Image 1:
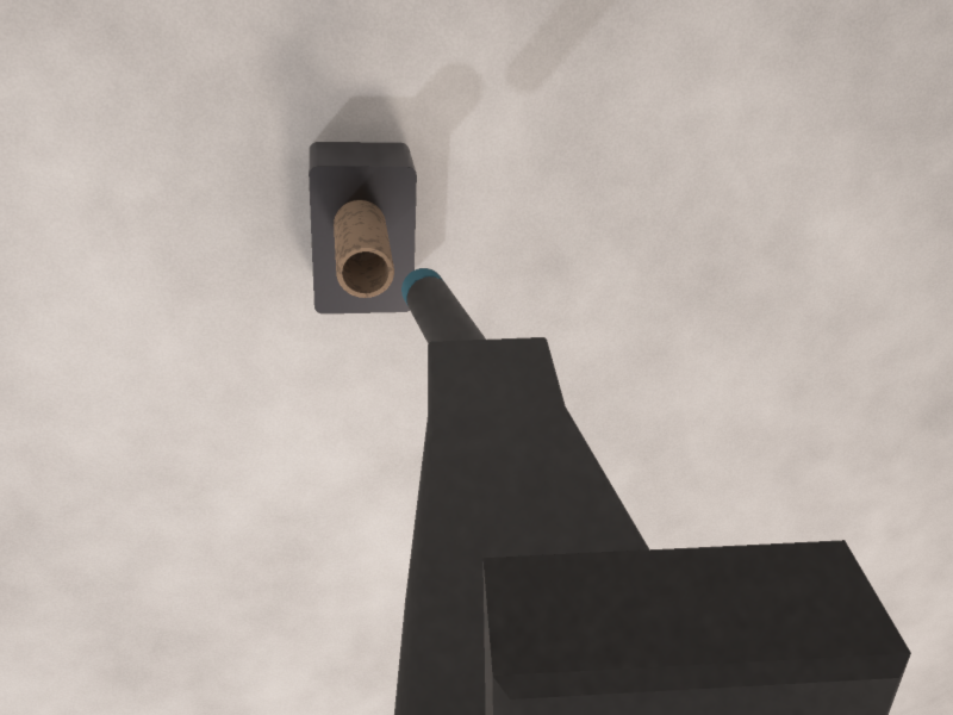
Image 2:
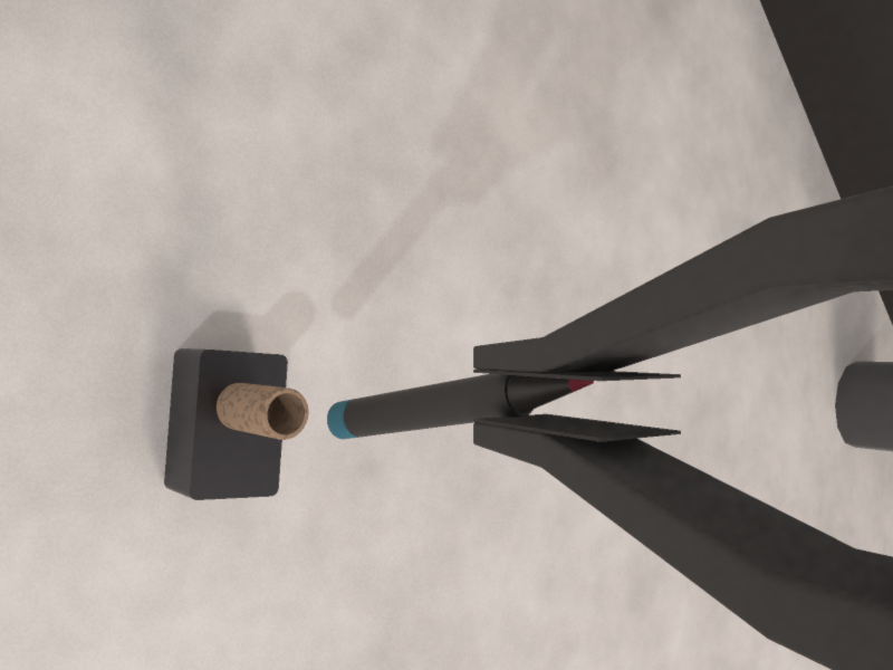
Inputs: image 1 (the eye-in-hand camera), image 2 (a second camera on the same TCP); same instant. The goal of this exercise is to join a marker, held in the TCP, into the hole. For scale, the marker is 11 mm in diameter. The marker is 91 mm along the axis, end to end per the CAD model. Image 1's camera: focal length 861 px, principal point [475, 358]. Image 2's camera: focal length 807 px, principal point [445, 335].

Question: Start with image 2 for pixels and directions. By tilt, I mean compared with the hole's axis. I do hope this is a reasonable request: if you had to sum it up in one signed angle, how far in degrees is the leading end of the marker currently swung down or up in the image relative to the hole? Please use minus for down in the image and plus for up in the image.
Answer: -11°
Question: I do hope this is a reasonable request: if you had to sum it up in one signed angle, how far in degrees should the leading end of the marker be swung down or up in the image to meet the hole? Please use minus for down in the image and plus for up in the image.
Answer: +11°
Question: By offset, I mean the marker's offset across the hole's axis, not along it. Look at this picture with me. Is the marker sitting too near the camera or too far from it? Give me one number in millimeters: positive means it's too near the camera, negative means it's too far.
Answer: -14 mm
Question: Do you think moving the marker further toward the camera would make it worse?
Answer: No
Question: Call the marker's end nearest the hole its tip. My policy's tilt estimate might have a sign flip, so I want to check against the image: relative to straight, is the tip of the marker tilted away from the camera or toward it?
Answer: The tip is tilted toward the camera.
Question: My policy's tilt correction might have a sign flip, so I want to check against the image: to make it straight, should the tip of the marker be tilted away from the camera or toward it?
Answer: The tip should be tilted away from the camera.
